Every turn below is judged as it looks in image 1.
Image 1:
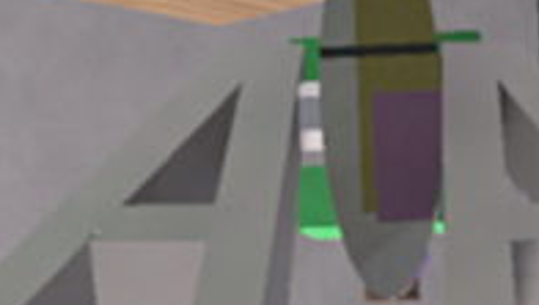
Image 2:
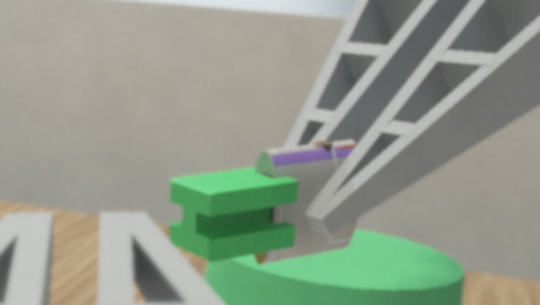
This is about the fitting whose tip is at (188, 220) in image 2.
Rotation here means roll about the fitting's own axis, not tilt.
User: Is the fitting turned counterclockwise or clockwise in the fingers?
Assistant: Counterclockwise
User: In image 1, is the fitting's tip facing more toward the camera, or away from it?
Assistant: Away
